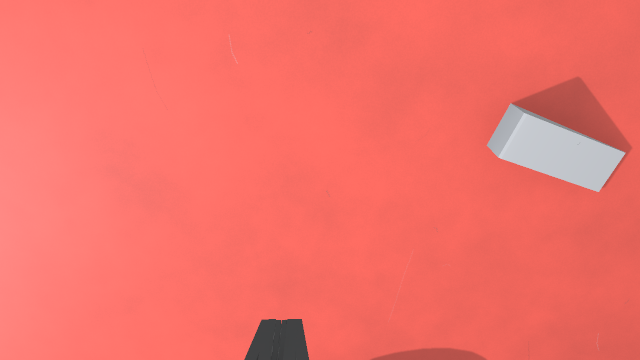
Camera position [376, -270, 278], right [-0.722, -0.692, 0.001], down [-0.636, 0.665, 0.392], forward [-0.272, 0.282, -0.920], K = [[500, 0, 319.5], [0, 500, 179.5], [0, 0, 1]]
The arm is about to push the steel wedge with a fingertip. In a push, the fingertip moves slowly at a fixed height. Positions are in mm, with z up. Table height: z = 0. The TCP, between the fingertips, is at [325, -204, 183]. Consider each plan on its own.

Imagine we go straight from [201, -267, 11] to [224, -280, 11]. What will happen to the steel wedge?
It slides, and turns clockwise by about 20° (seen from above).

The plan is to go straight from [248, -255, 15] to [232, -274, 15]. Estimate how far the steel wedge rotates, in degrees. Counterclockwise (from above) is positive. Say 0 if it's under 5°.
0

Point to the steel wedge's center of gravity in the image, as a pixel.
[546, 146]
